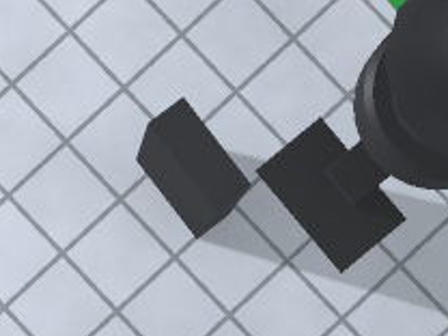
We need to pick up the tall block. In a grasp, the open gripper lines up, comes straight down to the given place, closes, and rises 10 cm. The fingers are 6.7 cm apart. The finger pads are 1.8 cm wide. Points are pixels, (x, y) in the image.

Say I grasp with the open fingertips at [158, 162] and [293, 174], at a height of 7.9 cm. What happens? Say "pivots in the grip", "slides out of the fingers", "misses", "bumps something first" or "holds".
bumps something first
